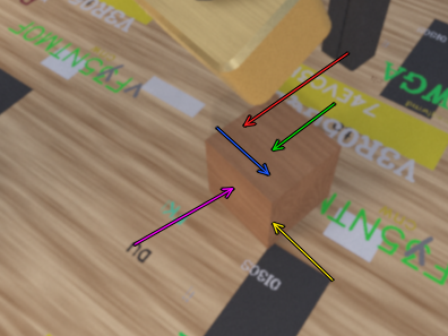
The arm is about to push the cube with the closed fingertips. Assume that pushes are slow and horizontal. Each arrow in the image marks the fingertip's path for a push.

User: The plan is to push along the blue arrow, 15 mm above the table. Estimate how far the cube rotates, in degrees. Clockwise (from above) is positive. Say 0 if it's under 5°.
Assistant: 0
